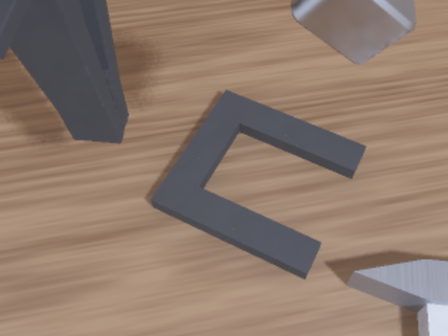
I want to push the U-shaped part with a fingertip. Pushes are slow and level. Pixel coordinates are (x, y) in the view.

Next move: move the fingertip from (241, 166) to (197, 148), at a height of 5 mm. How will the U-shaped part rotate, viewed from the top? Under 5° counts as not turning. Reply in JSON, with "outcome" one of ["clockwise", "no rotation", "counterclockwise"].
{"outcome": "no rotation"}
